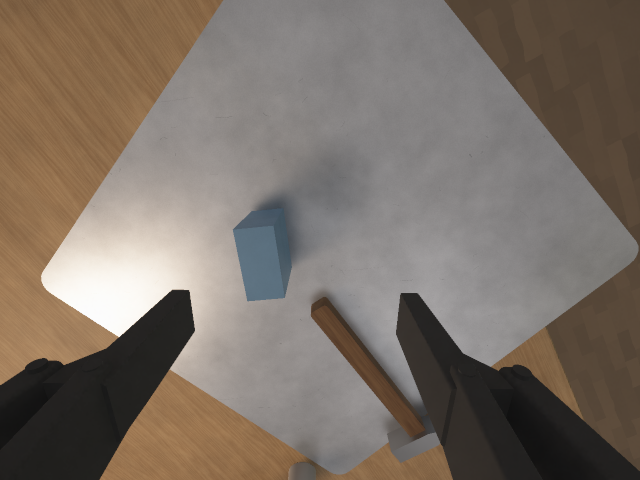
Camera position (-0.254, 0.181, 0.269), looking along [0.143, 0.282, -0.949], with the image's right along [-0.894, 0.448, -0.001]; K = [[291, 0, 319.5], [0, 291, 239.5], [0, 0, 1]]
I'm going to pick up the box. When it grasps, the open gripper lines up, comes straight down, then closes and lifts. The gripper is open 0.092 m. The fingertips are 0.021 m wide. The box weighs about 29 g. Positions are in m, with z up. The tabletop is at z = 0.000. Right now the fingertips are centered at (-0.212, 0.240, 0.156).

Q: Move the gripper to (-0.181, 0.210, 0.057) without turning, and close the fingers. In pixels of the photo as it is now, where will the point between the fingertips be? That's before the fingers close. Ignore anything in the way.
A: (251, 225)

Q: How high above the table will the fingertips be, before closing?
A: 0.057 m

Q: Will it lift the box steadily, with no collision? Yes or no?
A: Yes
